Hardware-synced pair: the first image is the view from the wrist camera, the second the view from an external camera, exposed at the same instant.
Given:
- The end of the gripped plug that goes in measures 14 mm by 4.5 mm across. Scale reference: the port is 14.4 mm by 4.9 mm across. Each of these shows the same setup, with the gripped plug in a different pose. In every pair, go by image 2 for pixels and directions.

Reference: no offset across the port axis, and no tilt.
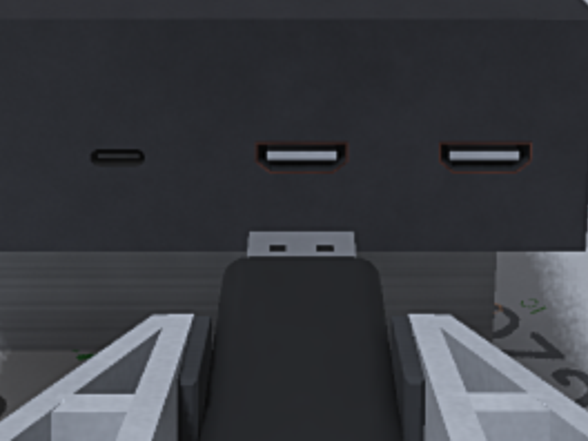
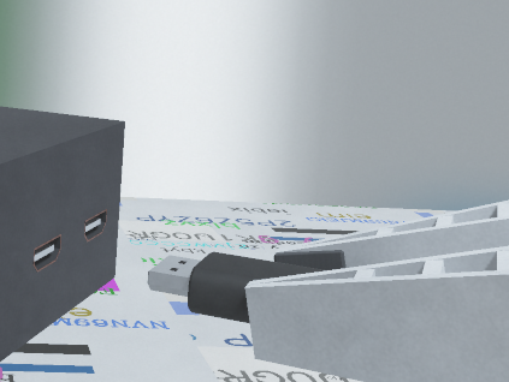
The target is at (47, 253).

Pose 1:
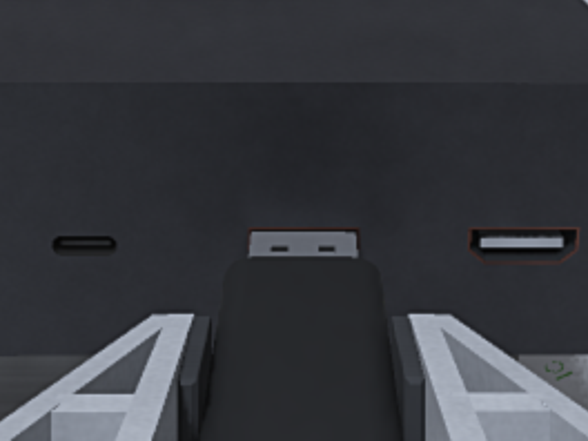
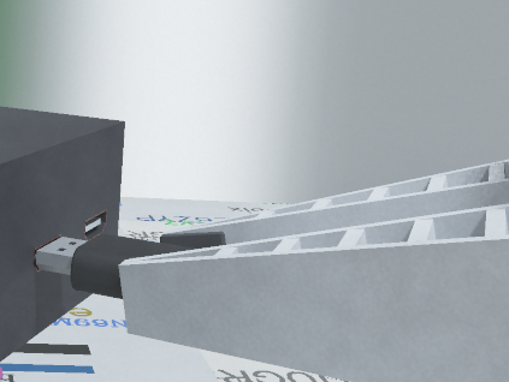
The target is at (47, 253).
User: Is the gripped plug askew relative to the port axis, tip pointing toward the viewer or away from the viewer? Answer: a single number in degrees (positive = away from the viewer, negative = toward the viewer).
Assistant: 0.5

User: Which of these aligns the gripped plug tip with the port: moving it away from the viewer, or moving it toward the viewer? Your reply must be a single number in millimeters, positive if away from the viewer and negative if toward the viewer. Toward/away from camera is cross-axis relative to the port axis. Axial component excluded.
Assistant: 0

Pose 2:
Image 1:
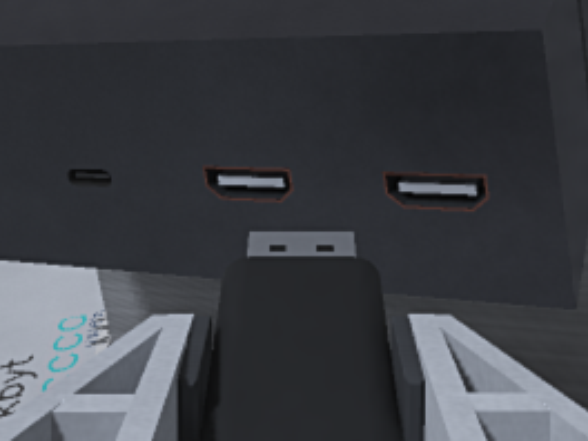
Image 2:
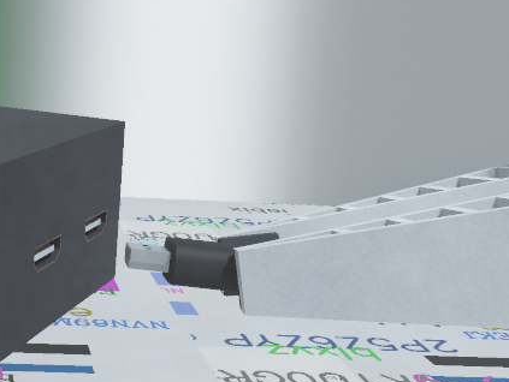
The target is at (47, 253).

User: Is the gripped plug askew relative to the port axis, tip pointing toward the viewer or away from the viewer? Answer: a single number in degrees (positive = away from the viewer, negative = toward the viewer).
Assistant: -21.4

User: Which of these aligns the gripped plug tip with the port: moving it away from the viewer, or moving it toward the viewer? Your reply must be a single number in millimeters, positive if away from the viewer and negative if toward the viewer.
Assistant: -14

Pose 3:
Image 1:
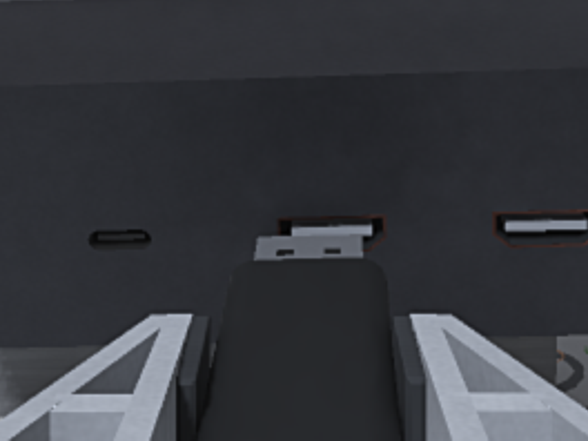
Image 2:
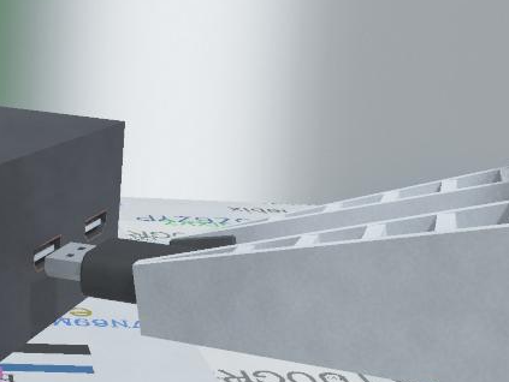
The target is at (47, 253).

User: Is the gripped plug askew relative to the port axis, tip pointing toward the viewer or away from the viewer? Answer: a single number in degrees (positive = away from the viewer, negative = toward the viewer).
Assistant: 1.3

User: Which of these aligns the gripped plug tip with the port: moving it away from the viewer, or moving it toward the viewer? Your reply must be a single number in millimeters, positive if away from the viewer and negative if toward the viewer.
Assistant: 3

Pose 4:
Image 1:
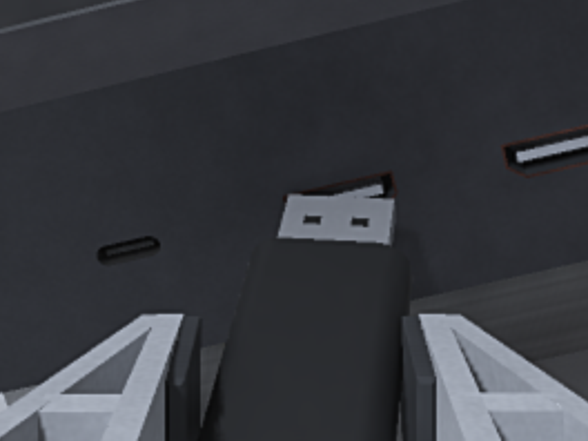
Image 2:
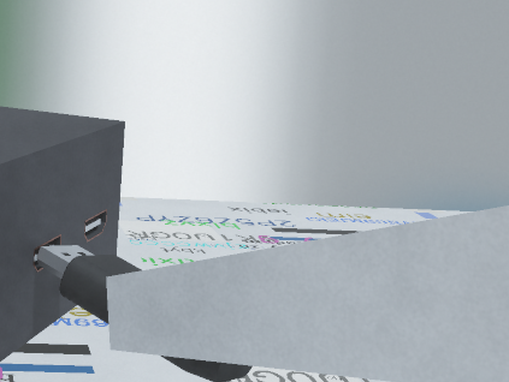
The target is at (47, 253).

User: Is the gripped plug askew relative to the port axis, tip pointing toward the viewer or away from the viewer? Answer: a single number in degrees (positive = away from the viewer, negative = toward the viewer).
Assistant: 10.7

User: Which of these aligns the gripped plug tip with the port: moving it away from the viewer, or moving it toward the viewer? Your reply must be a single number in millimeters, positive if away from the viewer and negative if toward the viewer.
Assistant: 0
